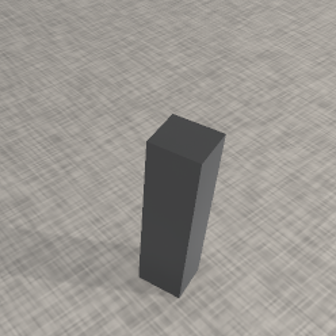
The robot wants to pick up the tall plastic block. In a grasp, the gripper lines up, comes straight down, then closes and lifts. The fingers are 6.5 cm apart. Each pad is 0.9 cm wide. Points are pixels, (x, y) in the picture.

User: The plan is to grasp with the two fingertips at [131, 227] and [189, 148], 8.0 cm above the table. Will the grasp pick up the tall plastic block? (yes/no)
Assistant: yes
